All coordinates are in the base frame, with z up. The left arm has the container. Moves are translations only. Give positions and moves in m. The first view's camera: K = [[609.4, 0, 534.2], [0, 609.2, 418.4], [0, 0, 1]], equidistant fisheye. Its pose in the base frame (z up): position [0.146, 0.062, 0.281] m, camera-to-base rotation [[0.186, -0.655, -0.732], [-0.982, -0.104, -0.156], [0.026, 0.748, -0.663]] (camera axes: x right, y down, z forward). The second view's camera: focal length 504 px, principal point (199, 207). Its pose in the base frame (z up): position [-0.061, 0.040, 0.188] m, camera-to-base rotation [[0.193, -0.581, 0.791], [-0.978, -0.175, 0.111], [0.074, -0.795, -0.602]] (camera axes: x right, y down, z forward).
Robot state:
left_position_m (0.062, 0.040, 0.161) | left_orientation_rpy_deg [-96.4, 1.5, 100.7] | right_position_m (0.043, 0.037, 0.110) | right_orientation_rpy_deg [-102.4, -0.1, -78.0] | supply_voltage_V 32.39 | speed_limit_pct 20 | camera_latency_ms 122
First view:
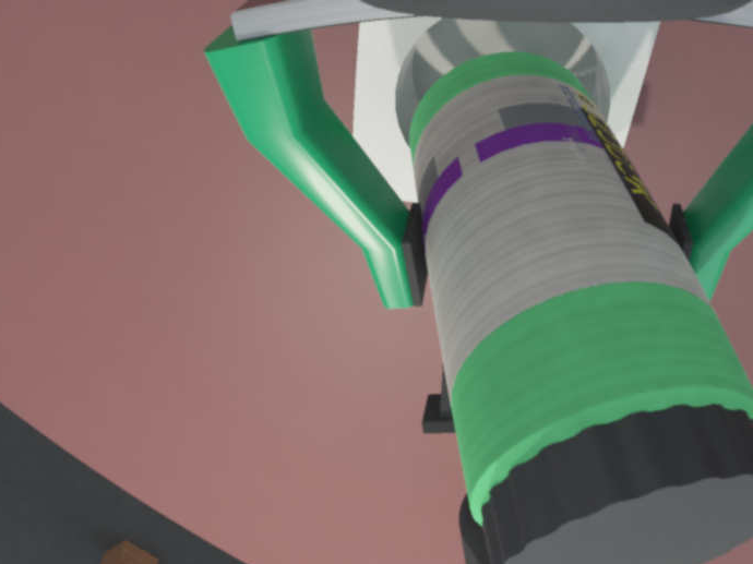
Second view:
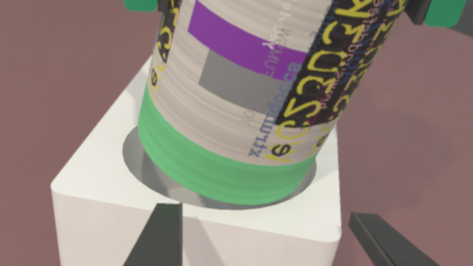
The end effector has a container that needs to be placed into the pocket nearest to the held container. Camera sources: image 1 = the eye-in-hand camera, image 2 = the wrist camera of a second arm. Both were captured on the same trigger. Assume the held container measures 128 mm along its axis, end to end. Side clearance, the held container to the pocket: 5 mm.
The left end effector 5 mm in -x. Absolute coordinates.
(0.057, 0.040, 0.161)

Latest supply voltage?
32.39 V
